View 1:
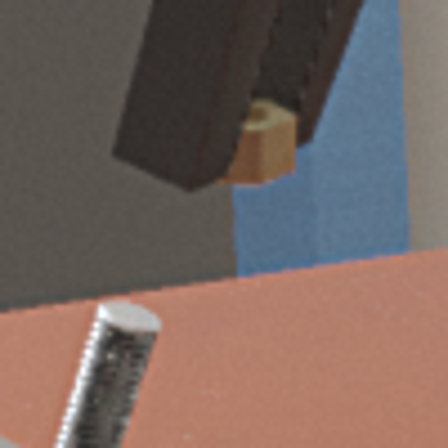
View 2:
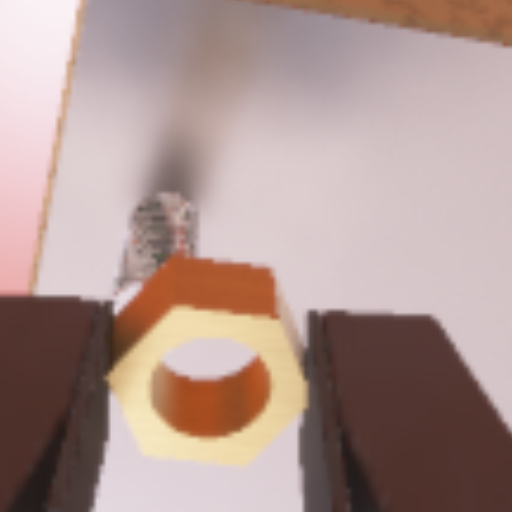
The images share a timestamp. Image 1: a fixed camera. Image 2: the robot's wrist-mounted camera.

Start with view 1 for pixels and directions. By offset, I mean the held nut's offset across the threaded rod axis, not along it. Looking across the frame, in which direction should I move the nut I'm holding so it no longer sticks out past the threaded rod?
To the left.
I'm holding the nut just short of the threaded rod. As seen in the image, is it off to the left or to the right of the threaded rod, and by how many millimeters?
To the right, 6.1 mm
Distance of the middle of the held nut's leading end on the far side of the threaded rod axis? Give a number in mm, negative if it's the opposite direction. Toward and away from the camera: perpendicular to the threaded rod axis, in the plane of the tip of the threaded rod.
-8.3
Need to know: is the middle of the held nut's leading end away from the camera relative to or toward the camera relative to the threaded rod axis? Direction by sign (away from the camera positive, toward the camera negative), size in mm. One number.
-8.3
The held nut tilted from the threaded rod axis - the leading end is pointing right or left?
Right
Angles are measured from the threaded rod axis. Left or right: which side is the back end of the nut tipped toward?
Left
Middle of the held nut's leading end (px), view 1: (231, 169)
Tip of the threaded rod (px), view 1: (131, 315)
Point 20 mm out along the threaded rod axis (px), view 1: (178, 167)
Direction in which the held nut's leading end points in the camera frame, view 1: [-0.05, 0.96, 0.26]
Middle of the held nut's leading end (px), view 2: (207, 330)
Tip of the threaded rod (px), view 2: (147, 321)
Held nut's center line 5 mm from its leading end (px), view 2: (209, 372)
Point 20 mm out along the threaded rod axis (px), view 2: (131, 411)
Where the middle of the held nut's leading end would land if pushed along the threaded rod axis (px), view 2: (213, 232)
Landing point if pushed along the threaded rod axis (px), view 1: (171, 355)
